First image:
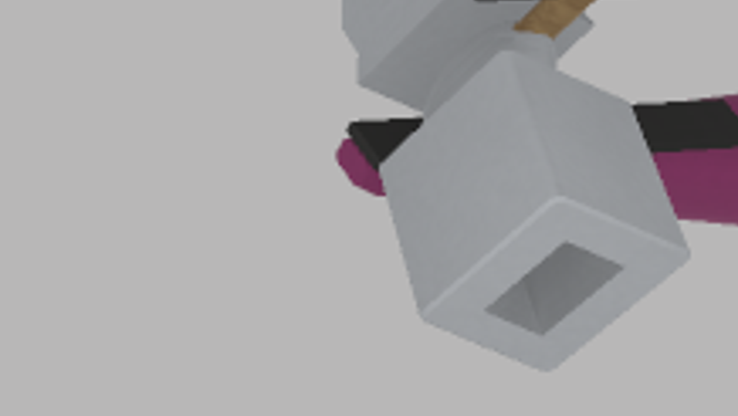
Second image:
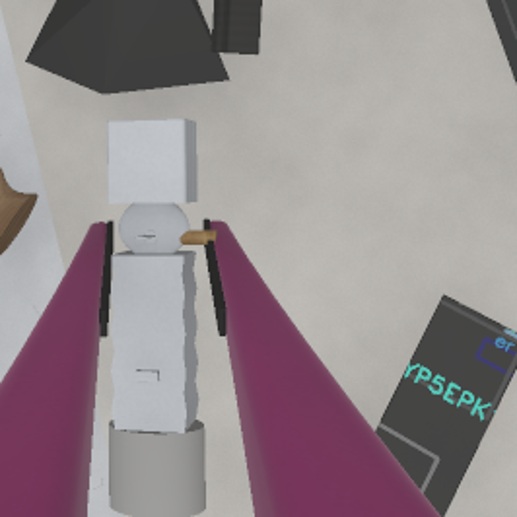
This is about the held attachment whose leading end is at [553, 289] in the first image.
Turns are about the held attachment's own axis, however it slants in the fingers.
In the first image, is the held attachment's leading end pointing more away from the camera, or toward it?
toward

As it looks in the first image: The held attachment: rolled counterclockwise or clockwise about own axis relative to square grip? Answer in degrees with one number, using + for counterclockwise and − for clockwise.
-15

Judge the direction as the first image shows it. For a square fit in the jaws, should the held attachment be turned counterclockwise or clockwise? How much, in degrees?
15 deg counterclockwise

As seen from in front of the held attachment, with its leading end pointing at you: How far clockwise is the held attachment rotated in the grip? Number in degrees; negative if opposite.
+15
